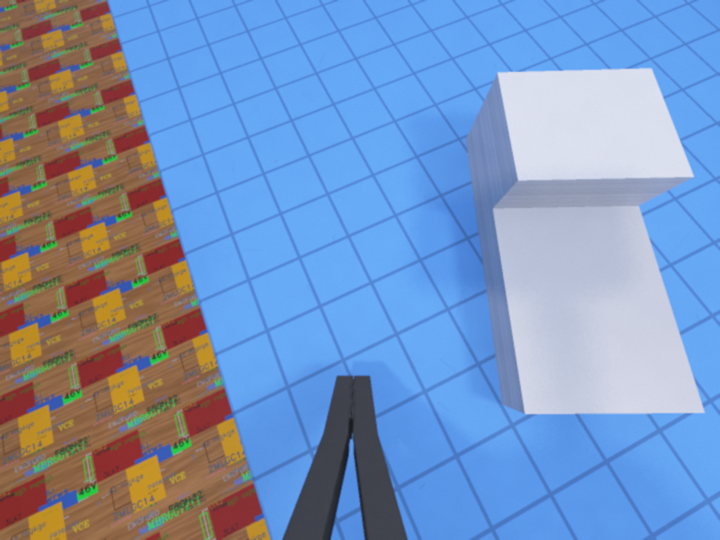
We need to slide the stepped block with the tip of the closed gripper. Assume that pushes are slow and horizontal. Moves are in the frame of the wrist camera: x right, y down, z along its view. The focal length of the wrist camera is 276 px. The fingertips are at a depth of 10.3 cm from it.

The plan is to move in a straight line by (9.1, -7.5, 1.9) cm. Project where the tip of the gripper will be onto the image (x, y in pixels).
(560, 199)

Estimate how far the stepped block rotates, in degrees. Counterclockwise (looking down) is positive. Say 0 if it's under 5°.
0
